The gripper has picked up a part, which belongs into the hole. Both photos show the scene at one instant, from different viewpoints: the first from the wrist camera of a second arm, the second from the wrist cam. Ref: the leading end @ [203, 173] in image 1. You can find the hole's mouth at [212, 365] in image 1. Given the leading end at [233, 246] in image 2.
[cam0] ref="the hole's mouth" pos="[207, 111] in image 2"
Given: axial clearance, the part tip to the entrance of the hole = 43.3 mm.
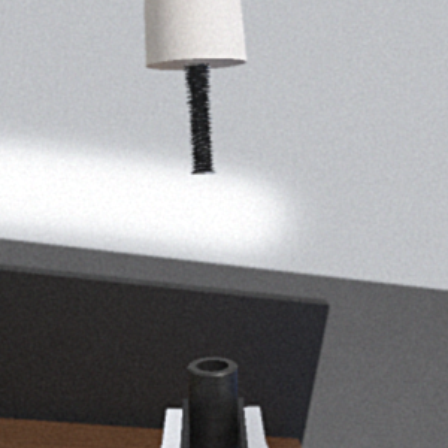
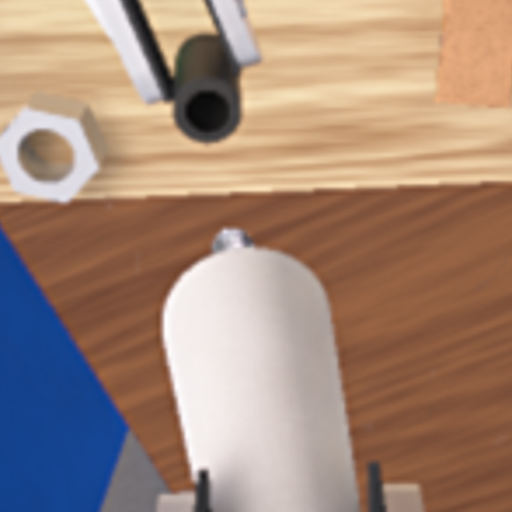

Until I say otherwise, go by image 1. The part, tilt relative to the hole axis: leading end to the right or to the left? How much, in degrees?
Right, 3°

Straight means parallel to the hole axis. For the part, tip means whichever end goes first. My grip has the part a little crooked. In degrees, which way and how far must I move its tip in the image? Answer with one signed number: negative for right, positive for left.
3°

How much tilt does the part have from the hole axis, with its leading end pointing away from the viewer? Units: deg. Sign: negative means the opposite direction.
-3

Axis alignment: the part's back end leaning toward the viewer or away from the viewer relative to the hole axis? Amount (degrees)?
Away, 3°

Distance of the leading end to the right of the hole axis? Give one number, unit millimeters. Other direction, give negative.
-1

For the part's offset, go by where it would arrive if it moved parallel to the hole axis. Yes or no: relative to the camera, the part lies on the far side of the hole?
Yes

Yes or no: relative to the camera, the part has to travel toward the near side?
Yes
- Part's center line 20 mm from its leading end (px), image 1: [197, 79]
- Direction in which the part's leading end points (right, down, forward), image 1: [0.05, 0.97, 0.25]
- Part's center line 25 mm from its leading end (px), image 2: [248, 330]
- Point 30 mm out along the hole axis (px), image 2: [208, 179]
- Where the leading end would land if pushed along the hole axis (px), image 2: [228, 140]
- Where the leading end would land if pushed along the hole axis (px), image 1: [207, 356]

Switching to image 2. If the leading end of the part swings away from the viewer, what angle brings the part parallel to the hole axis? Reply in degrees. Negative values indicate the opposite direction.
1
